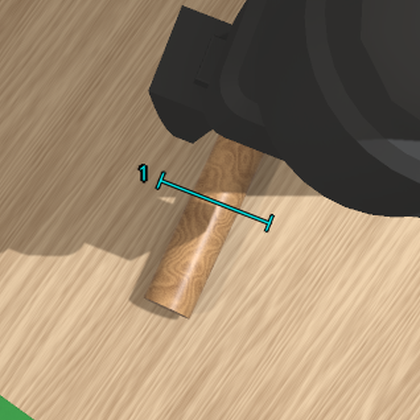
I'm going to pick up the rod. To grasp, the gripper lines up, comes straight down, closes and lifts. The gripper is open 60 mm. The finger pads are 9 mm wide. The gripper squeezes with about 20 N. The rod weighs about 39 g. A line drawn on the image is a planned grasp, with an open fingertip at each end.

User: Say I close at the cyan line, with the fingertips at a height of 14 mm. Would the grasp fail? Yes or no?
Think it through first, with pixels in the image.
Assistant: Open fingertips: (160, 180) and (269, 223)
Way in: clear.
The fingers overlap it by 12 mm from their tips.
Width at the pads: 25 mm
Once gripped, the pads press on it about 5° from head-on.
Weight: about 39 g
Center of mass: (216, 198), 2 mm horizontally from the middle of where it's gripped
The pads can hold that.
Answer: No
